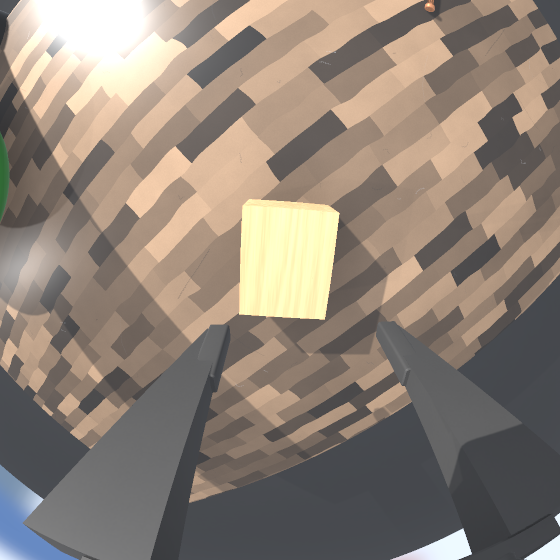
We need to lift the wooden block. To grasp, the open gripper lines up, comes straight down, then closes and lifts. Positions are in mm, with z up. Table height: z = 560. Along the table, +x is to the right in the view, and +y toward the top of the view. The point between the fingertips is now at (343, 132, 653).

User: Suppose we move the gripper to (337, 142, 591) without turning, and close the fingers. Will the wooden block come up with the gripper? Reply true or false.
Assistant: true
